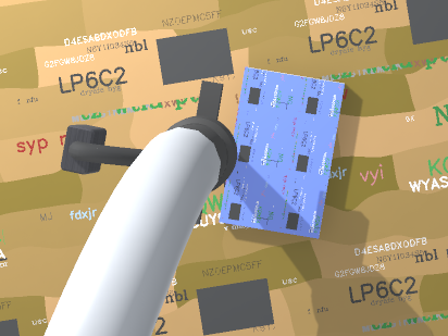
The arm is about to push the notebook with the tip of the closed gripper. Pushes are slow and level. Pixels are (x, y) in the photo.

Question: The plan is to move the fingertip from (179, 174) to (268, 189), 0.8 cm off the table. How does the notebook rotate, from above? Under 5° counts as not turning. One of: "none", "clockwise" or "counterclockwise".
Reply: counterclockwise
